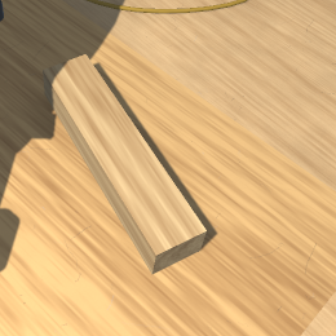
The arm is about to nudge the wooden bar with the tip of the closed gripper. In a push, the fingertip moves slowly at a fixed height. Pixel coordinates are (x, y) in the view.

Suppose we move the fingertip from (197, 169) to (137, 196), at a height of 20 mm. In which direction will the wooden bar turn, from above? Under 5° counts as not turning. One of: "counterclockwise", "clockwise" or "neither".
clockwise
